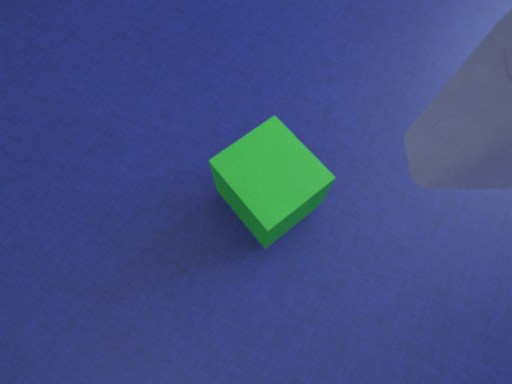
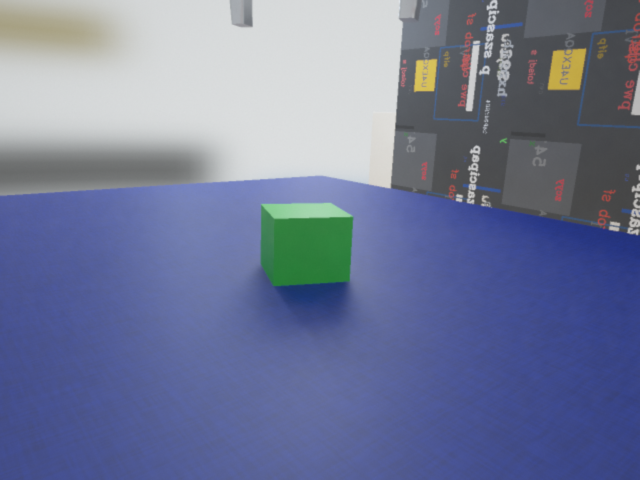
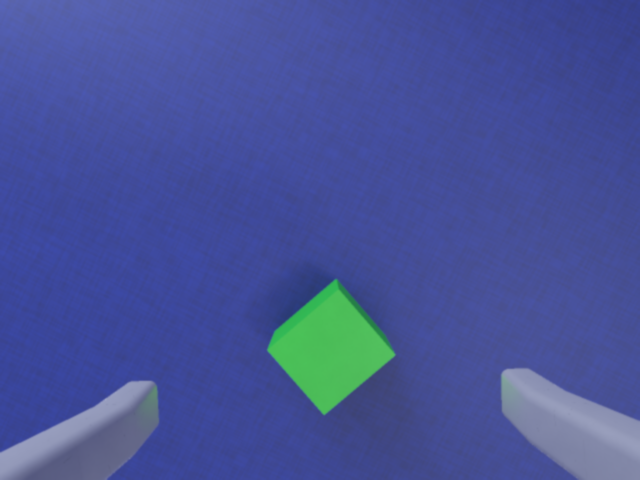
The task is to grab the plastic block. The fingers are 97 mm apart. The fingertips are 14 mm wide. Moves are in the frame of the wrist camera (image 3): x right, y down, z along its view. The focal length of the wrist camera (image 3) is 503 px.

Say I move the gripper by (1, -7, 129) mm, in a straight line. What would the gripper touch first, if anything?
Nothing

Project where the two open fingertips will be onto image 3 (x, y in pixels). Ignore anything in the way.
(236, 313) and (416, 307)
